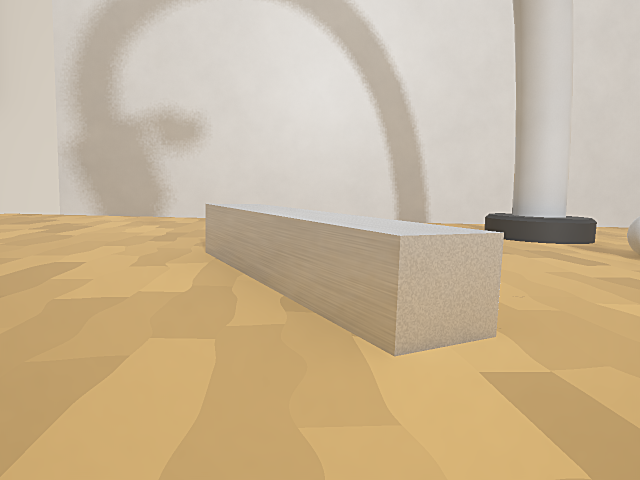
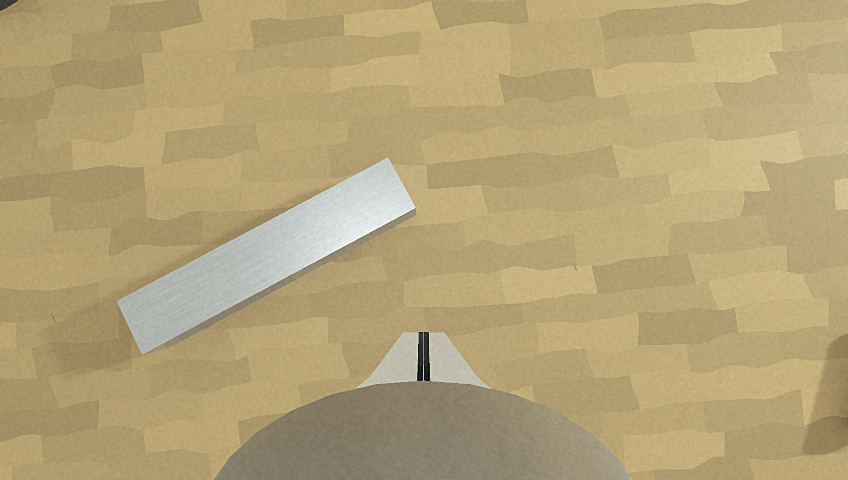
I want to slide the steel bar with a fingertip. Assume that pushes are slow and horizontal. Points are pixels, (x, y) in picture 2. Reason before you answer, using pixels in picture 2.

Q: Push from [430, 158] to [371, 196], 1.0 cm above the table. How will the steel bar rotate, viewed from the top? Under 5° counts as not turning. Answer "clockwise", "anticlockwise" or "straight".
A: Center of mass: [276, 255]
Looking along the push, its line passes 0.1 cm left of the center of mass.
That leaves almost no lever to turn it.
Answer: straight
